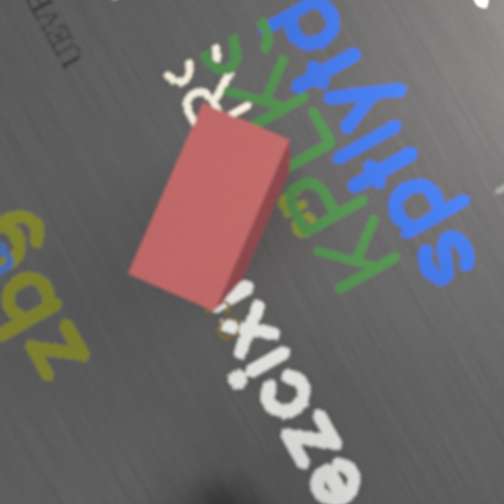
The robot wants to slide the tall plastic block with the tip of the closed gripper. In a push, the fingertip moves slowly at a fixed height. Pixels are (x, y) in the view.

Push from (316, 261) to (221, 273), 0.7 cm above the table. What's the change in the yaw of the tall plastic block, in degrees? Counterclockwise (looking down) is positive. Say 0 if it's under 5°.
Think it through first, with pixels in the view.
In the view, it goes mostly left.
The center of mass is at (226, 210). Projected to the push's height, it's at (235, 212).
The push's line passes below the center of mass.
Pushing left, below the center of mass, turns it clockwise.
Answer: -34
